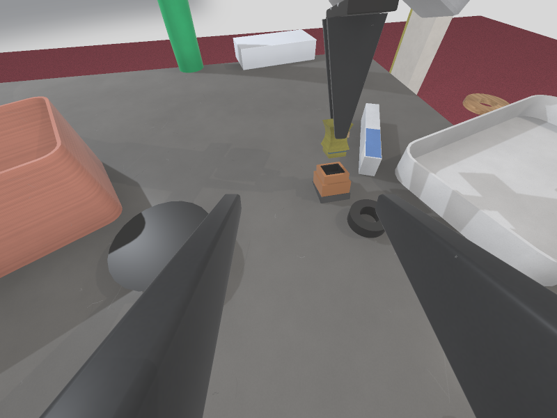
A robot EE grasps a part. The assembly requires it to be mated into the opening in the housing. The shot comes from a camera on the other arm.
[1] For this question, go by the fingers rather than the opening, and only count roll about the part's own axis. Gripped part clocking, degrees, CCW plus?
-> +14°
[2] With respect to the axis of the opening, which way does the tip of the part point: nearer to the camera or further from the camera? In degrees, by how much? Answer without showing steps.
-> 0°
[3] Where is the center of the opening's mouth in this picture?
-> (332,168)
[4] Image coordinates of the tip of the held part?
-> (333,153)
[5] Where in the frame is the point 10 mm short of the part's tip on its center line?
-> (335,143)
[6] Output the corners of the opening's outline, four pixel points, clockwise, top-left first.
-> (320,165), (337,163), (344,172), (326,174)
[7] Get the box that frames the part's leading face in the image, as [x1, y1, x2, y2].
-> [323, 149, 345, 158]
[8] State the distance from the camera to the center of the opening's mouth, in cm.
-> 21.7 cm
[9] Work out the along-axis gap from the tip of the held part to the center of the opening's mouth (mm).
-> 15.7
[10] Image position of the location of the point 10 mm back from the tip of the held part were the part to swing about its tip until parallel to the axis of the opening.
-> (335,143)
